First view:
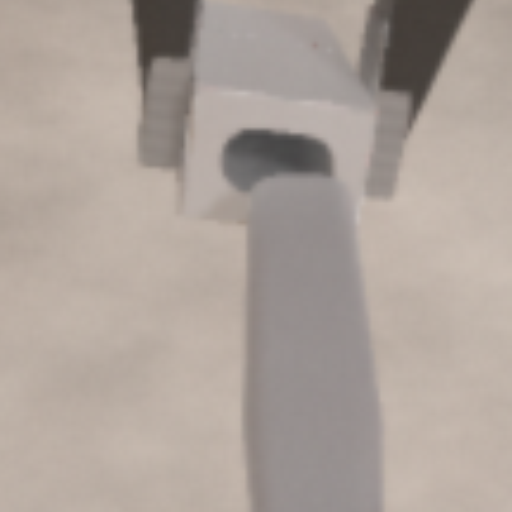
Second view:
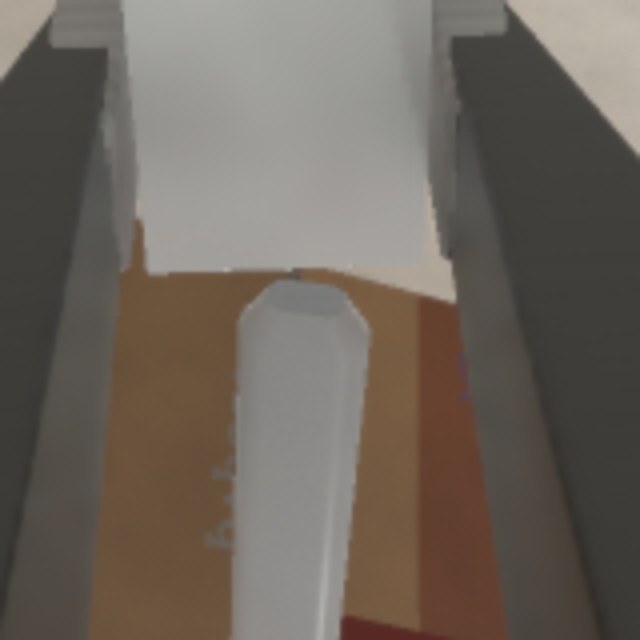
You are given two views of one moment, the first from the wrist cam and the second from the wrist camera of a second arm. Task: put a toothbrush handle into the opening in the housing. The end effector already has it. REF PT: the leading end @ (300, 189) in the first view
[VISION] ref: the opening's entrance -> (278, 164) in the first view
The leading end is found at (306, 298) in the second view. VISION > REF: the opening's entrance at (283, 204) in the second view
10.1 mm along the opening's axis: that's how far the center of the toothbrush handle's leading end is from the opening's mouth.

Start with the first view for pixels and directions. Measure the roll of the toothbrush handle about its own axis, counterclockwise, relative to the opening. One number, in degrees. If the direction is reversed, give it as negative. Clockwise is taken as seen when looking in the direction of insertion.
9.0
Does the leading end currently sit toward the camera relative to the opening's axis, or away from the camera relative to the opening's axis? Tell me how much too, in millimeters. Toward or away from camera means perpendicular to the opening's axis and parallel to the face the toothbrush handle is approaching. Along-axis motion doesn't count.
away, 0.6 mm
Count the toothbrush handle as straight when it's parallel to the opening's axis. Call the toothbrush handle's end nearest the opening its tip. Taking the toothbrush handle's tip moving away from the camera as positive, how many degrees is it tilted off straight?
-3.1°
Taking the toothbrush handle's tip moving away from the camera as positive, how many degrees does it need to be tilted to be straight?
3.1°
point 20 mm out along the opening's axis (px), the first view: (292, 214)
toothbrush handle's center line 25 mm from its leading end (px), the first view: (304, 279)
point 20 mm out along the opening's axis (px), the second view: (289, 380)
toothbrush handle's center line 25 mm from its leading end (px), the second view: (294, 476)
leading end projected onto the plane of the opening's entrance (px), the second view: (304, 205)
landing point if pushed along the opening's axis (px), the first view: (292, 165)
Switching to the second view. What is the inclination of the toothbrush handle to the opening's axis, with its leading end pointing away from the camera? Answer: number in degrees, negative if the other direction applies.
-5.0
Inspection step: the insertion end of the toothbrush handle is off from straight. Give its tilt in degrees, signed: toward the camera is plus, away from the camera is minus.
5.0°
